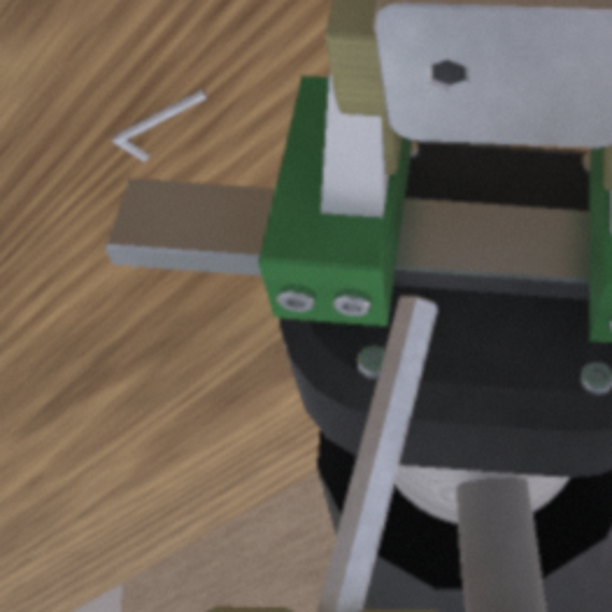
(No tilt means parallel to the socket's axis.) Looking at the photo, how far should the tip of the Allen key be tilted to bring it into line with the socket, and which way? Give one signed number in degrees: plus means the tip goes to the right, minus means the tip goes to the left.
-8°

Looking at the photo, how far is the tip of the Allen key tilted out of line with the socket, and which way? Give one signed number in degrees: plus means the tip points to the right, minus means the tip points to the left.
8°

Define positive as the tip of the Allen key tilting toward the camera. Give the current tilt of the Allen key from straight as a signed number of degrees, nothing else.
16

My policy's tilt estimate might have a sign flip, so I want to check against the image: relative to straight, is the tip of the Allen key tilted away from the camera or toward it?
The tip is tilted toward the camera.

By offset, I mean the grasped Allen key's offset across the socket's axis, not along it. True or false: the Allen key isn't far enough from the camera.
True

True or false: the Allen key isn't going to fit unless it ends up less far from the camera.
False

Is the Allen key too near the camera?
Yes
